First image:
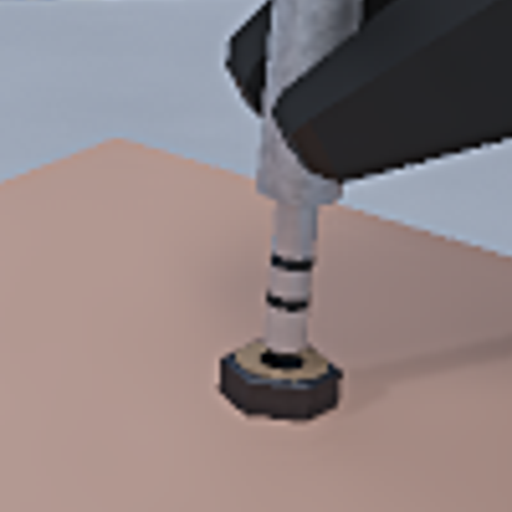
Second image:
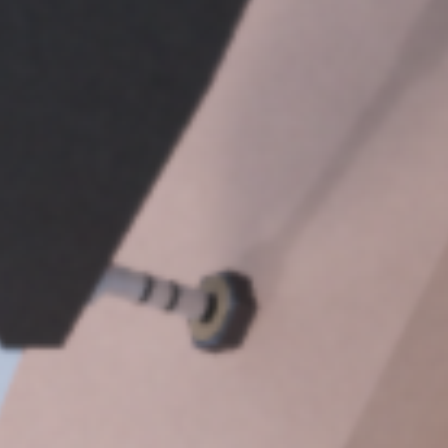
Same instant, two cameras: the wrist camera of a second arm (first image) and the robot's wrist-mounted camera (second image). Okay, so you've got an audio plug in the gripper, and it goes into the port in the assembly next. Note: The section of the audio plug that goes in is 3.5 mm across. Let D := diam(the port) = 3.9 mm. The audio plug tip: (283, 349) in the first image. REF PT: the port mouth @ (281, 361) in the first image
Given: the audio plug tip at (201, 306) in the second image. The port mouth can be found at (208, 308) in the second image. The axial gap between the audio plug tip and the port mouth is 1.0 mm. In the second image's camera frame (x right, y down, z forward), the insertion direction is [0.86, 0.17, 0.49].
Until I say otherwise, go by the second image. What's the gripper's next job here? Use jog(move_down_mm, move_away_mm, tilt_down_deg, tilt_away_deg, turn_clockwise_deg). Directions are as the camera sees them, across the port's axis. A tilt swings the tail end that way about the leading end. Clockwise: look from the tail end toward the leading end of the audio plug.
jog(0.0, 0.0, 0, 0, 0)

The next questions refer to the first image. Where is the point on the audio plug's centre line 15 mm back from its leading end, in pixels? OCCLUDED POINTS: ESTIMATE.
(300, 179)

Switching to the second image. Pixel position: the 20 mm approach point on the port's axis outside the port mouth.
(55, 262)

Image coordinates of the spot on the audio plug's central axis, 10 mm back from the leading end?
(127, 283)

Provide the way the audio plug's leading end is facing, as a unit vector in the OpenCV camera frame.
[0.86, 0.16, 0.49]

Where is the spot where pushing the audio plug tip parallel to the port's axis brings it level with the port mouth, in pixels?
(208, 308)

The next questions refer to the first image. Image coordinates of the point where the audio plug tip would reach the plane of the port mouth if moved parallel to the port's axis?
(282, 361)

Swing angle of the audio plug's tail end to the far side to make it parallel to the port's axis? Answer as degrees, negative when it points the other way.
0

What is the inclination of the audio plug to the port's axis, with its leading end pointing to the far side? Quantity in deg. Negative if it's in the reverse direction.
0
